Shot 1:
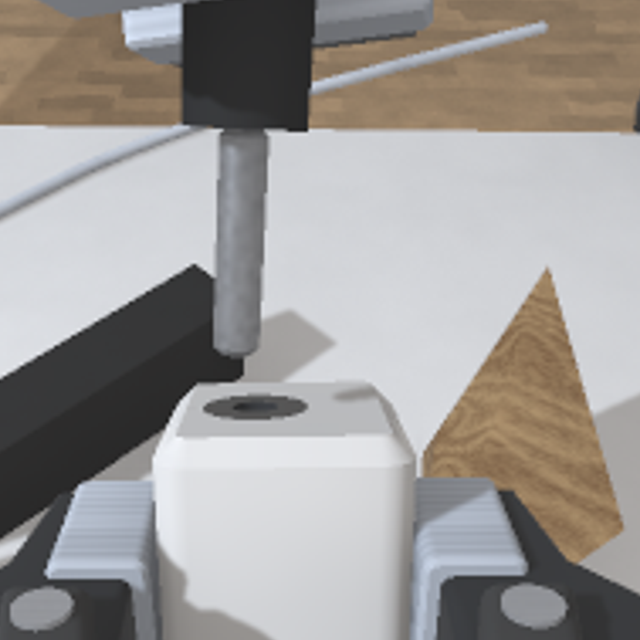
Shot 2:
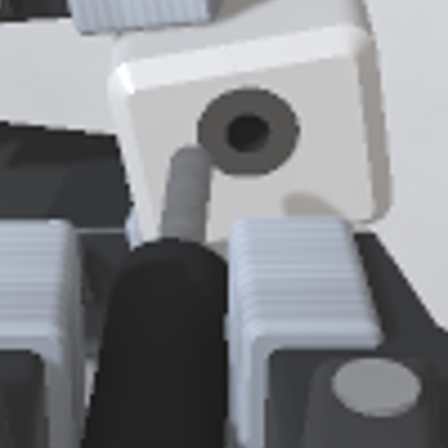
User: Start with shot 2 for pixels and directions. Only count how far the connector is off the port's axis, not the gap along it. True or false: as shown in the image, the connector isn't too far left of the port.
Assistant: False
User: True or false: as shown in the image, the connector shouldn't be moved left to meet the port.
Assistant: True
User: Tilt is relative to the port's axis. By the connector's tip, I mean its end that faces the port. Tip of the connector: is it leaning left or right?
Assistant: Right.
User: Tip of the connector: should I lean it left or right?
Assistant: Left.
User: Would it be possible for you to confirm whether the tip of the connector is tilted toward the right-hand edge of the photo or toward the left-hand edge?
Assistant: It is tilted toward the right-hand edge.
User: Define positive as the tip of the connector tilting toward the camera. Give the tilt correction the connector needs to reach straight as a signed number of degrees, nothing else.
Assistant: -4
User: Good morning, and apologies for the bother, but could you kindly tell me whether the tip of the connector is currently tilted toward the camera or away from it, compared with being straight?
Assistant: Toward
